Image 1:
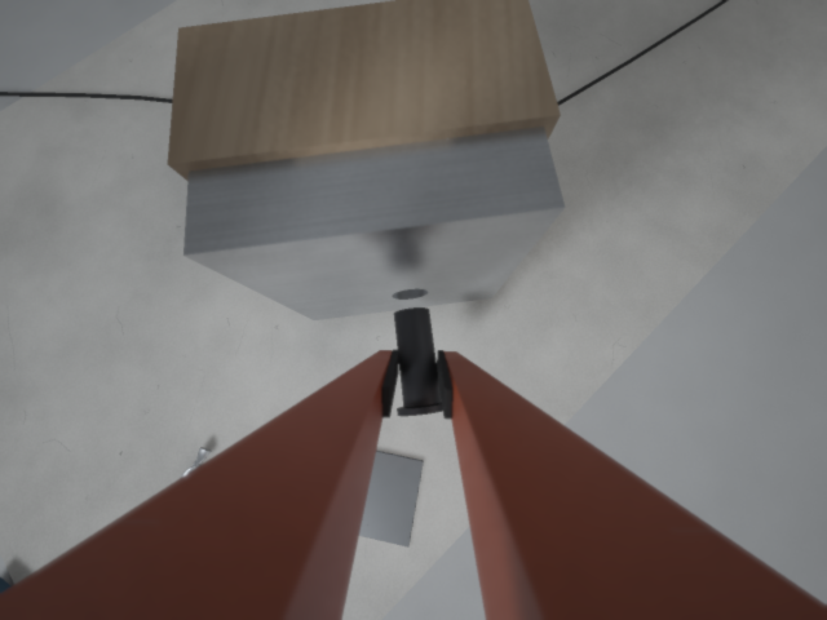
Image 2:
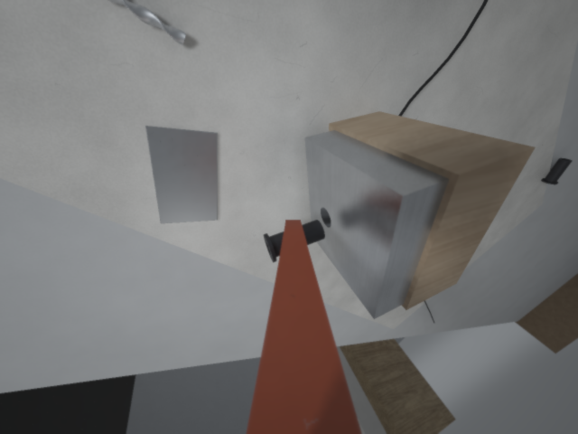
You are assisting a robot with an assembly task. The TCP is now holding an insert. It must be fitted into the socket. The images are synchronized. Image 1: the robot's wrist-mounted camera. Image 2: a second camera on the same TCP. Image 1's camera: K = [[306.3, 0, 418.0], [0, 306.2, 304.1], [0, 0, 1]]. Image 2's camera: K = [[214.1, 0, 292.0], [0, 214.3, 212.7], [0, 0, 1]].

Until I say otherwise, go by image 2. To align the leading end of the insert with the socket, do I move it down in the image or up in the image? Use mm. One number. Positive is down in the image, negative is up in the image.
-5.6
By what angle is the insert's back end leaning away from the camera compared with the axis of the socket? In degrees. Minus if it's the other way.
0
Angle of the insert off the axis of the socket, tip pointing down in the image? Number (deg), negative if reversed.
0
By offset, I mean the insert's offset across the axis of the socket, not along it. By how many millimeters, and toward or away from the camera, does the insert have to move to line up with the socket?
5.9 mm away from the camera.
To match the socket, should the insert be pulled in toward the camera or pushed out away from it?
Pushed out
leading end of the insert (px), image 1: [411, 312]
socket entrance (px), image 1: [410, 294]
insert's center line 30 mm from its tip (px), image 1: [422, 403]
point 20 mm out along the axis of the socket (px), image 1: [416, 348]
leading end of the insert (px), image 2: [319, 229]
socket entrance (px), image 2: [325, 217]
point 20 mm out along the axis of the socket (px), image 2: [296, 227]
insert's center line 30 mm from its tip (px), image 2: [272, 246]
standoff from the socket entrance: 8.5 mm
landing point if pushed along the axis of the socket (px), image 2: [332, 224]
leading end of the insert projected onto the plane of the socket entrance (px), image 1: [408, 288]
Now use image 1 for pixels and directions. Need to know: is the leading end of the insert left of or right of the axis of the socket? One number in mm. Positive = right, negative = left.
-0.2
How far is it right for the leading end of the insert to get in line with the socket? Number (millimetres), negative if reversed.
0.2
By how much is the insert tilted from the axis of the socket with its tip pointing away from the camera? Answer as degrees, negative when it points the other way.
0
